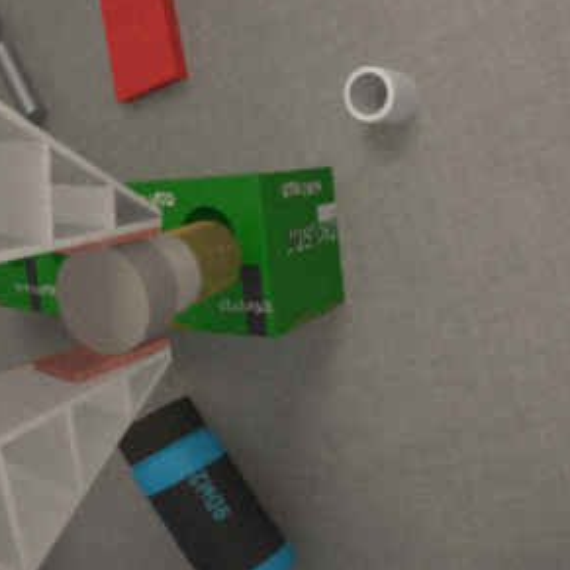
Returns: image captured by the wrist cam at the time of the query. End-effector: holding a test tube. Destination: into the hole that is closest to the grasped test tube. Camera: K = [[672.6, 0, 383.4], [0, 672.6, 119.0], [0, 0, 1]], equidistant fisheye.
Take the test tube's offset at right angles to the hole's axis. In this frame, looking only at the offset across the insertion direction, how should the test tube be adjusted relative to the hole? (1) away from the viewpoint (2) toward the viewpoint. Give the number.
1
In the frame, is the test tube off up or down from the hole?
down
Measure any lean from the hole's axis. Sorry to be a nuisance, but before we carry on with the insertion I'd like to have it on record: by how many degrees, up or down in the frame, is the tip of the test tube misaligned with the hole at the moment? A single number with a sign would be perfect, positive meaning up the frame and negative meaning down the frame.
+4°
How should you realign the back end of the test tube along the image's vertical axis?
Tilt it up
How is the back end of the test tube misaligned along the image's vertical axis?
Tilted down
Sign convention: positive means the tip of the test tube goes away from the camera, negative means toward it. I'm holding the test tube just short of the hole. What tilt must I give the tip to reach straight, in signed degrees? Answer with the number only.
-13
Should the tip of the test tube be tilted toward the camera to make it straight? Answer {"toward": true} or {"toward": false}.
{"toward": true}
